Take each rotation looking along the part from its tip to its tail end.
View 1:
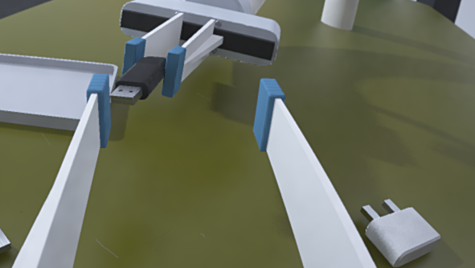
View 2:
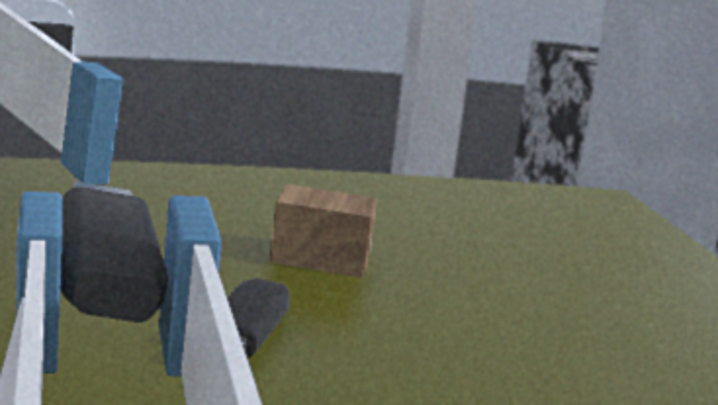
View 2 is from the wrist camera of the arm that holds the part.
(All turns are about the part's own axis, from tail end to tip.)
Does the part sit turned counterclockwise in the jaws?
yes
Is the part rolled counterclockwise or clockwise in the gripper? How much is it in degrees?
8.7° counterclockwise
